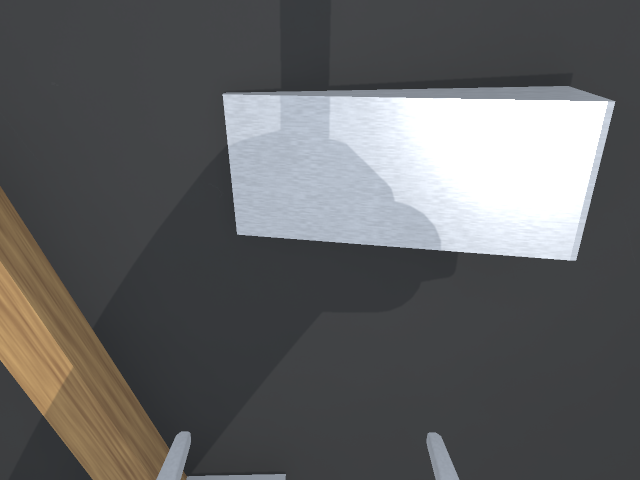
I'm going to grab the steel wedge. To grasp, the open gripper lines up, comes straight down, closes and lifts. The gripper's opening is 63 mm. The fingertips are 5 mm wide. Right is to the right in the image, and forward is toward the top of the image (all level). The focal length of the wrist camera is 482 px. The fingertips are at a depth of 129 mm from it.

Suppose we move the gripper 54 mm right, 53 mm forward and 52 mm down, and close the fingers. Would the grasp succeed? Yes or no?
No

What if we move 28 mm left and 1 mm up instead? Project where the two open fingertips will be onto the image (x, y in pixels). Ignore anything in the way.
(82, 441) and (322, 442)
